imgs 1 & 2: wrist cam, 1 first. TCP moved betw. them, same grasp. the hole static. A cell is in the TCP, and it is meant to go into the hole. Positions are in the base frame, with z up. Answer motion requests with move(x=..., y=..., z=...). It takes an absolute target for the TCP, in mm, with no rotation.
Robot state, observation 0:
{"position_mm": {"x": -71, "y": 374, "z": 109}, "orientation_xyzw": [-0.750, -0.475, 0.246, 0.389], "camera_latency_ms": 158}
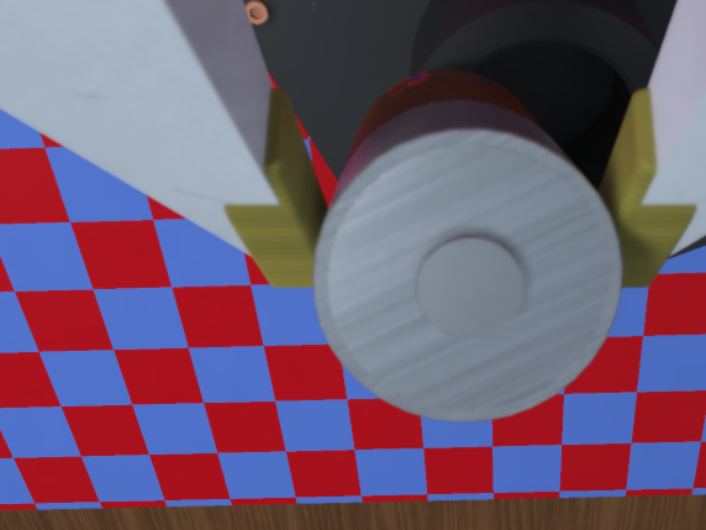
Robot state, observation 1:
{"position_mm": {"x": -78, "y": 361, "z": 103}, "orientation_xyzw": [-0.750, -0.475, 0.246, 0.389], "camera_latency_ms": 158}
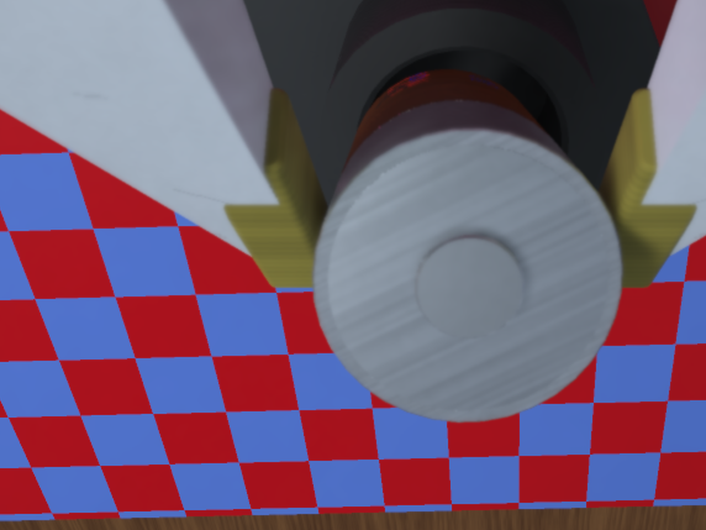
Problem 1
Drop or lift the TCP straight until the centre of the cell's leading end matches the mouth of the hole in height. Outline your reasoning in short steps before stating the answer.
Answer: Now at {"x": -78, "y": 361, "z": 103}
Move by {"x": 0, "y": 0, "z": -7}
x: -78 + 0 = -78
y: 361 + 0 = 361
z: 103 - 7 = 96
Answer: move(x=-78, y=361, z=96)
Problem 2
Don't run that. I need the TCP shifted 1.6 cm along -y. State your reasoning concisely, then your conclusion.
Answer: Now at {"x": -78, "y": 361, "z": 103}
Move by {"x": 0, "y": -16, "z": 0}
x: -78 + 0 = -78
y: 361 - 16 = 345
z: 103 + 0 = 103
Answer: move(x=-78, y=345, z=103)
